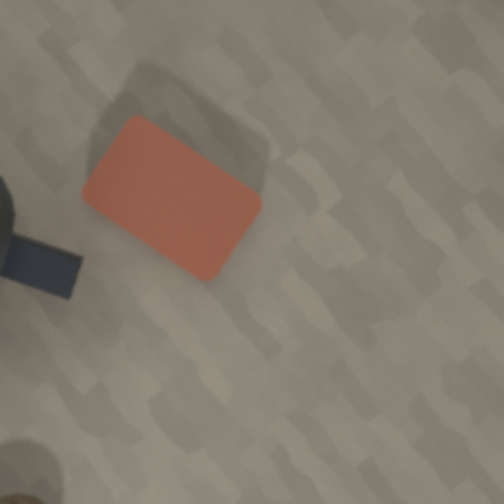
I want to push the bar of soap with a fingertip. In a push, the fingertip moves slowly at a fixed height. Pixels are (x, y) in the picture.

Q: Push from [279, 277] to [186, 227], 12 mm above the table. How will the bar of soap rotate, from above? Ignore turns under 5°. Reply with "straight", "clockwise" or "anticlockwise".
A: clockwise
